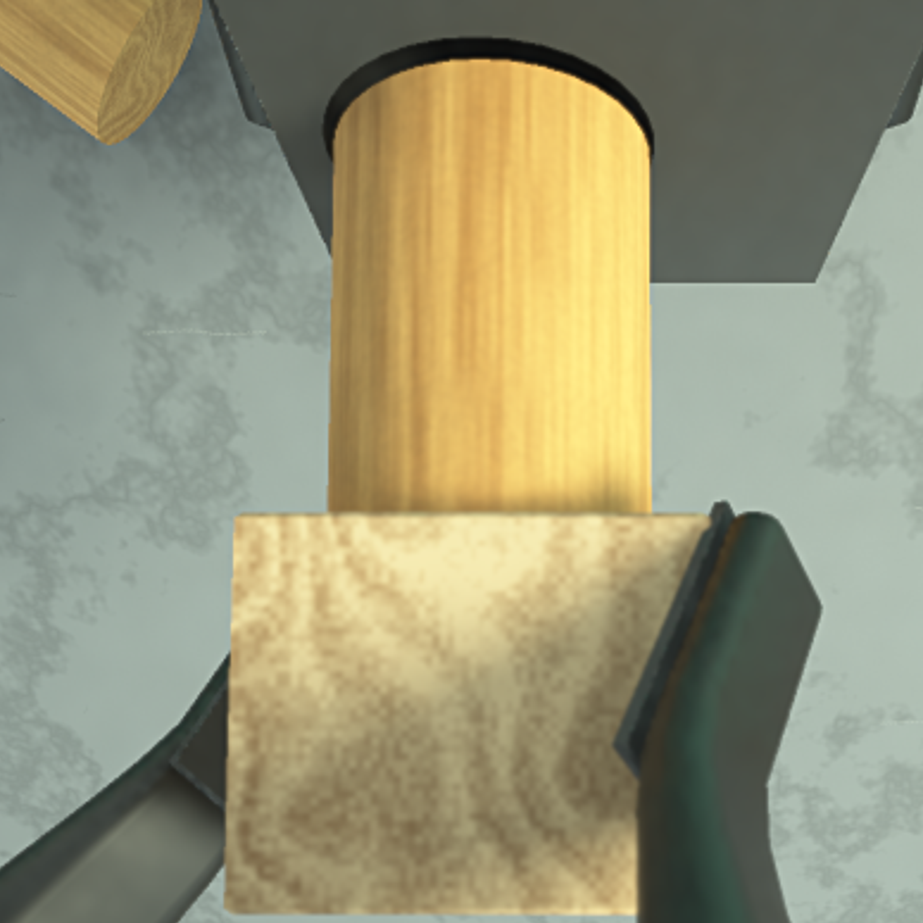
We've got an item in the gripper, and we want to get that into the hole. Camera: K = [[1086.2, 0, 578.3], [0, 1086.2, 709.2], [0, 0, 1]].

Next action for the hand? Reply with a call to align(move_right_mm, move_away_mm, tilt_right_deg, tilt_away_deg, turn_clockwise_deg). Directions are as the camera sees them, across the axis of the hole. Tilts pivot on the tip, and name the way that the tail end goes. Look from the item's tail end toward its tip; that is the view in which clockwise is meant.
align(-0.3, -0.3, 0, 0, 0)

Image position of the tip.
(493, 165)

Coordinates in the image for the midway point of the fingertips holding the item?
(513, 591)

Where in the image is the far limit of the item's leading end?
(492, 244)

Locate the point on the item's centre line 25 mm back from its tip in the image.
(491, 439)

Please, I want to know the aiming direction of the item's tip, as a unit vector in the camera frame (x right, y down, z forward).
[0.00, -1.00, 0.08]

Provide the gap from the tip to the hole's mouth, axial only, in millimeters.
1.1

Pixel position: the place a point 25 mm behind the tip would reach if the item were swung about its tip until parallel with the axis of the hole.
(491, 439)
